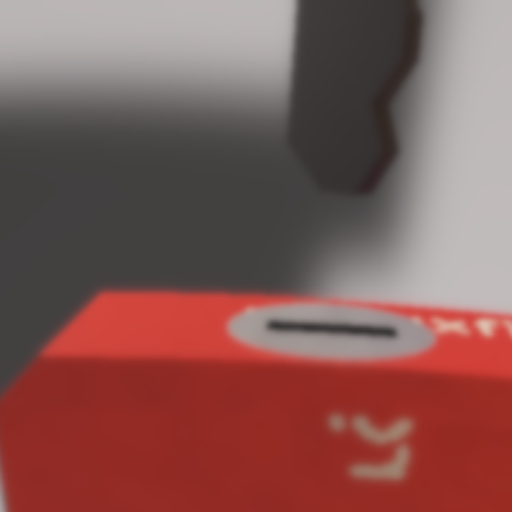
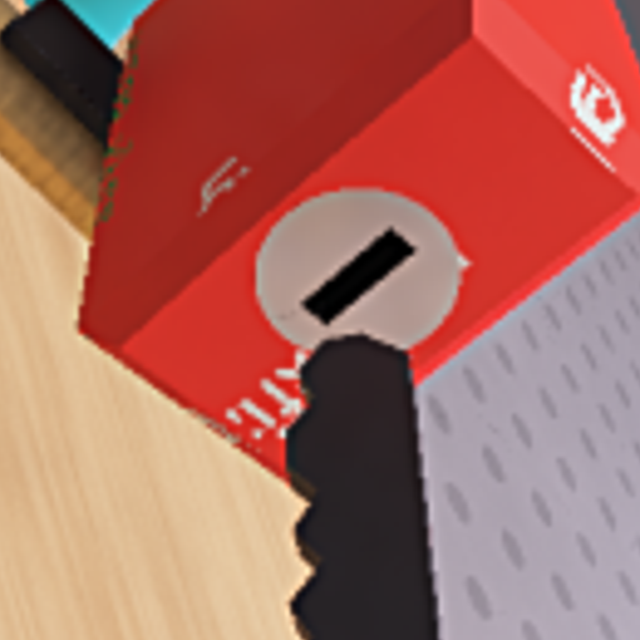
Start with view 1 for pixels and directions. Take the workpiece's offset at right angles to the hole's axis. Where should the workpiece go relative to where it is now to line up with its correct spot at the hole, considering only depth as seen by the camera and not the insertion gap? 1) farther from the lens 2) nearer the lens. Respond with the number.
1
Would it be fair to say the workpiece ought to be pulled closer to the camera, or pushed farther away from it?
pushed
